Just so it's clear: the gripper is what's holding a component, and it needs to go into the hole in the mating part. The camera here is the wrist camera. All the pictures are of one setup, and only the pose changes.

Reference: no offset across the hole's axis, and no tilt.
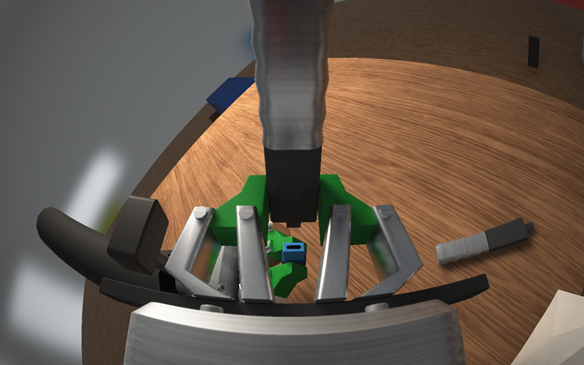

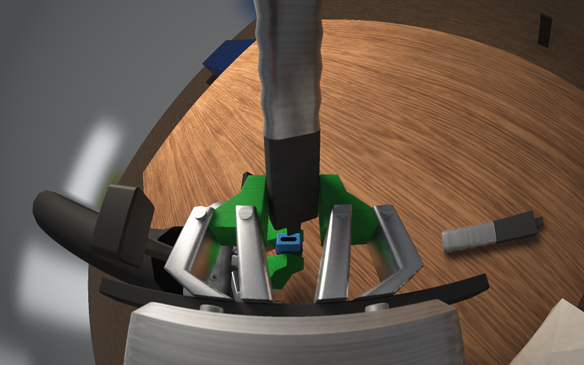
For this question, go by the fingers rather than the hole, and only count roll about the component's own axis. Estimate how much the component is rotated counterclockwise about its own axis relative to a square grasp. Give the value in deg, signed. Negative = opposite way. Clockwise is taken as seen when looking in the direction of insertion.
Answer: 22
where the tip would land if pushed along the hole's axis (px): (294,239)
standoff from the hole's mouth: 9.0 mm

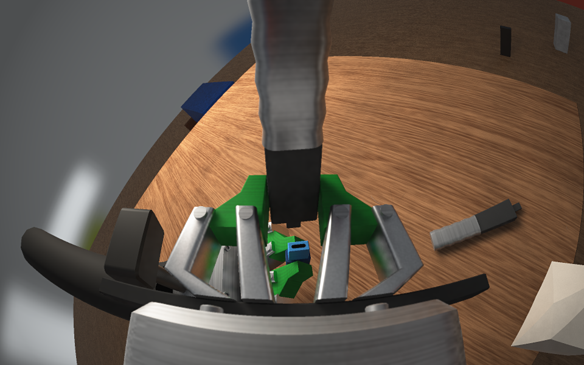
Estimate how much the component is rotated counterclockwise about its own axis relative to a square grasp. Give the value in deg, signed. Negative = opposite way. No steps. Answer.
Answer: 6
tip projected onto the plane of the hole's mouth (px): (292,247)
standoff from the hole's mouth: 21.3 mm

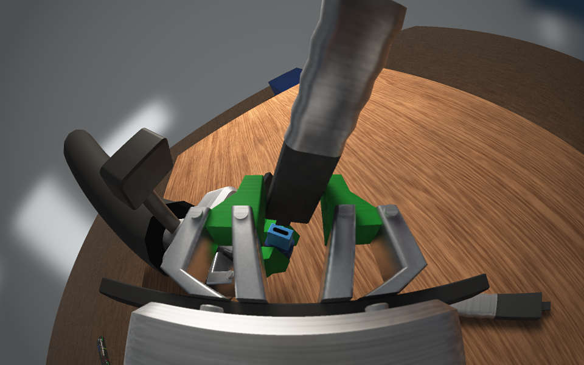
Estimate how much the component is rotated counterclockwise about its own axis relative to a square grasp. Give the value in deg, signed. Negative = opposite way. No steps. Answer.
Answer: 0
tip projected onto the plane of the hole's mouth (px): (281,229)
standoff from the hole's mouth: 3.7 mm

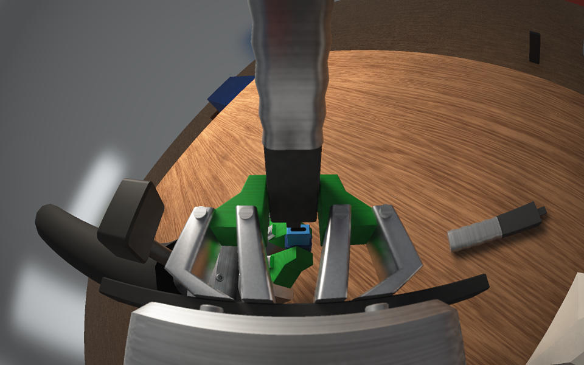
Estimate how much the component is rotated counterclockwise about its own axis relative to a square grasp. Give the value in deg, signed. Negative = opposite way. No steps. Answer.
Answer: 0
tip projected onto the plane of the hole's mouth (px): (293,234)
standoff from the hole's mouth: 7.1 mm

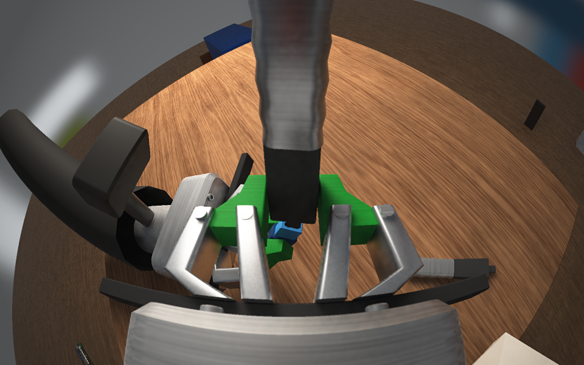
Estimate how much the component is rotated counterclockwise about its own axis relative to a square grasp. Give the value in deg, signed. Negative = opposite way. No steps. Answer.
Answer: -7
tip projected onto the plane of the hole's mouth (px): (288,231)
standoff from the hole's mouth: 7.3 mm

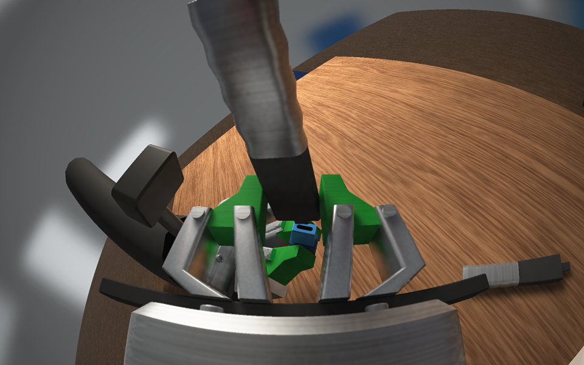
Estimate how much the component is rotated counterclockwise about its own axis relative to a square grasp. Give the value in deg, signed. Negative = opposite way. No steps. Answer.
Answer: -6
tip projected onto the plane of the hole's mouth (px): (301,226)
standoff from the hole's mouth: 3.0 mm
